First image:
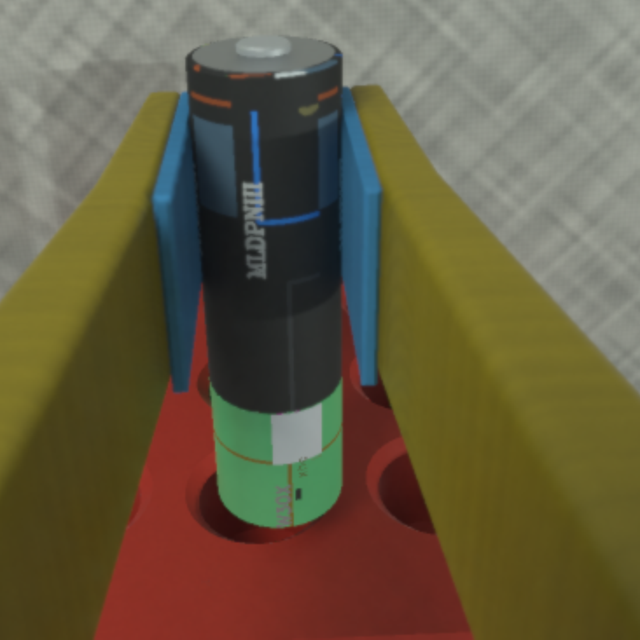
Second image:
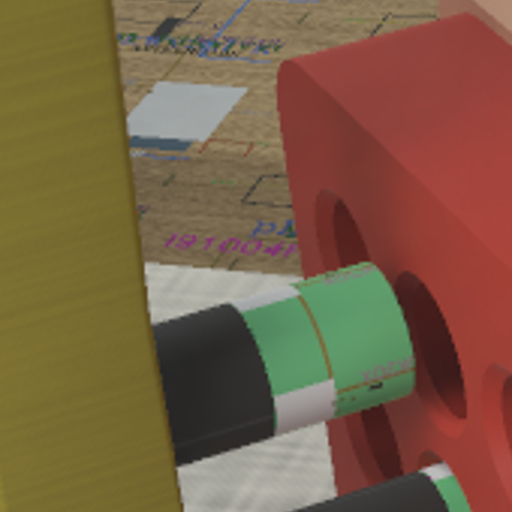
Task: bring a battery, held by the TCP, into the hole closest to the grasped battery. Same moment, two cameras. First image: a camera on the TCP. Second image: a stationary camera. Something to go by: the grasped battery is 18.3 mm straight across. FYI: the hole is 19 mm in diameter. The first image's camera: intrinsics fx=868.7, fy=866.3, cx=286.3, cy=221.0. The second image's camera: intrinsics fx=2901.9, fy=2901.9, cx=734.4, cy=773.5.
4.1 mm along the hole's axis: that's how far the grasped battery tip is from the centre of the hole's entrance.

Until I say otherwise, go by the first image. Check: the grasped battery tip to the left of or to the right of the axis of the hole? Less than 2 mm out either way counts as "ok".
Right
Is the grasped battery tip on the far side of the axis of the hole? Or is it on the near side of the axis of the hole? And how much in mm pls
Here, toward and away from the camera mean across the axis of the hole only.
Near side, 3.9 mm
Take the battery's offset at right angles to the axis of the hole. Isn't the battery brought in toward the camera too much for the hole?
Yes
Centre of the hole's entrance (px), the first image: (259, 487)
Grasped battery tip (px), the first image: (279, 483)
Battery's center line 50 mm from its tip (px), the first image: (268, 171)
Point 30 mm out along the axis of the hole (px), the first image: (251, 322)
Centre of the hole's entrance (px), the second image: (429, 355)
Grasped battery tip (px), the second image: (388, 328)
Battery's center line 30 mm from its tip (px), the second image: (175, 393)
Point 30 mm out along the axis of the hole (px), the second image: (218, 420)
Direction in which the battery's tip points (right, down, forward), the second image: [0.87, -0.33, 0.35]
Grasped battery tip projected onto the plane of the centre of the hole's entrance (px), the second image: (416, 320)
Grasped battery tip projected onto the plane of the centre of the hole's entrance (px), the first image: (280, 504)
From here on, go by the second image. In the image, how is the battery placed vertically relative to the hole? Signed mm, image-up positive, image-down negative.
+4.9 mm
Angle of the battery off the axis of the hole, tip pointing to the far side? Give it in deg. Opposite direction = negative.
0.0
